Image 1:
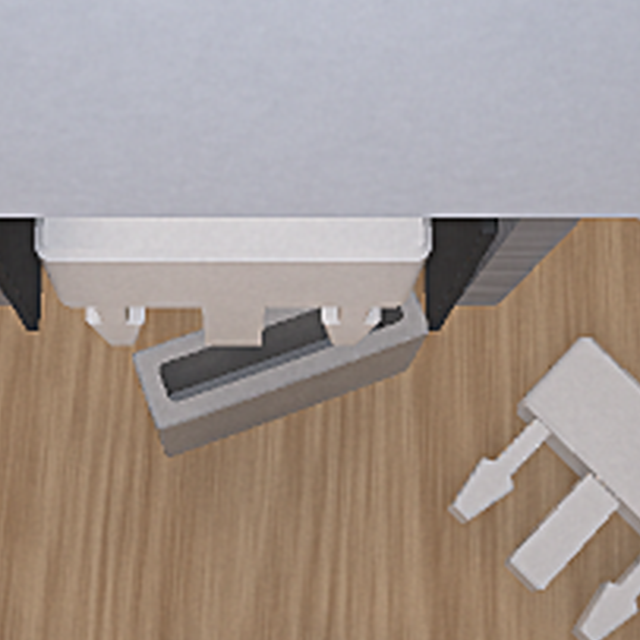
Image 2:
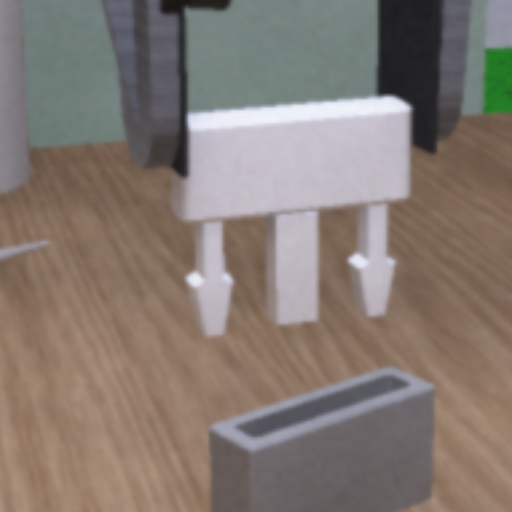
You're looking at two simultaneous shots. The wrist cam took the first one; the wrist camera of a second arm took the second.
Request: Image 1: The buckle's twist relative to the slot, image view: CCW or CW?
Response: CW
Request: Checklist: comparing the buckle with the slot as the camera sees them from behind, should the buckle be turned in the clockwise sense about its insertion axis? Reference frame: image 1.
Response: No
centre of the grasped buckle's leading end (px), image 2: (291, 320)
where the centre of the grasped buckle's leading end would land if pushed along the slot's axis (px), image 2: (292, 416)
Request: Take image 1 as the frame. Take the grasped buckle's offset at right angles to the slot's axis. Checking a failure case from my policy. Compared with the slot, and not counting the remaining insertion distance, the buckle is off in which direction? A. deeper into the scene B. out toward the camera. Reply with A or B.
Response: B
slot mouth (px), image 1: (282, 342)
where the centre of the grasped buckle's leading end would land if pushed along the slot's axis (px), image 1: (233, 362)
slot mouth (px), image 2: (325, 404)
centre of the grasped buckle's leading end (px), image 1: (233, 326)
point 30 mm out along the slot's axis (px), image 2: (325, 248)
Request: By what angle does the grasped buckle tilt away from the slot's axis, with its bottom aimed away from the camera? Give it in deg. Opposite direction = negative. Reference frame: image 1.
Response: 0
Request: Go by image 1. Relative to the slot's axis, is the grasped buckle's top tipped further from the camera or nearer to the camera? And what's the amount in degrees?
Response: 0°
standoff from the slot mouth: 18.5 mm
